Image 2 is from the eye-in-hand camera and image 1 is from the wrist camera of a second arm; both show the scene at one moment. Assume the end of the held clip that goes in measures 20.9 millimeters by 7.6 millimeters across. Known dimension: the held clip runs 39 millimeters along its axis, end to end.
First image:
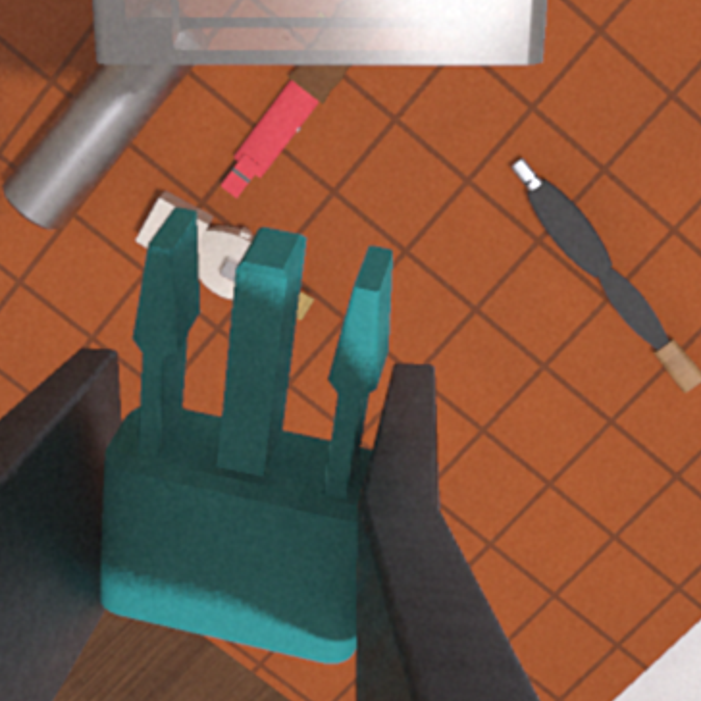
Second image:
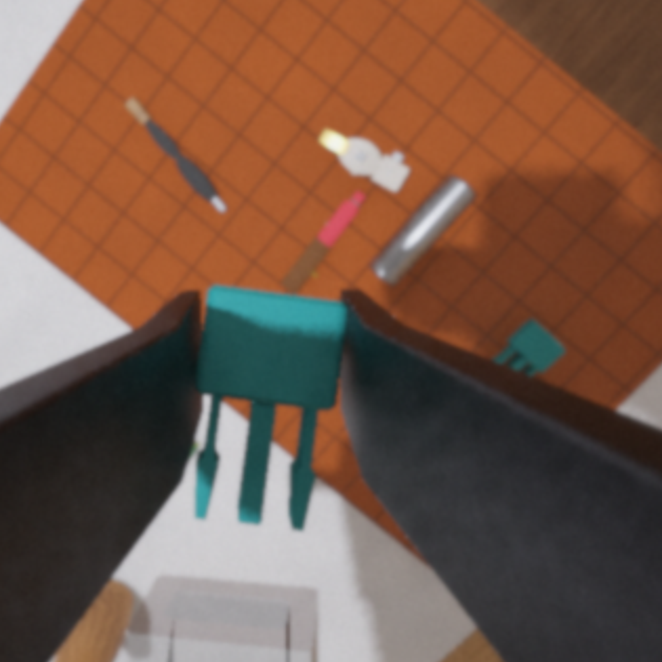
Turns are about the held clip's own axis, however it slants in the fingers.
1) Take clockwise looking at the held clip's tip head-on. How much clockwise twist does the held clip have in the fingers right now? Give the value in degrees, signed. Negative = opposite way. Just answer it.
+4
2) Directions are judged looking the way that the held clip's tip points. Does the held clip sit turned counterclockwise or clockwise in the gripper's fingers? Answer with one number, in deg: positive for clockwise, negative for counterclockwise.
-4
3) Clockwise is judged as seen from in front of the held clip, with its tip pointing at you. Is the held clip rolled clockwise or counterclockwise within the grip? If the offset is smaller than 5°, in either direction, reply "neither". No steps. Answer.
neither
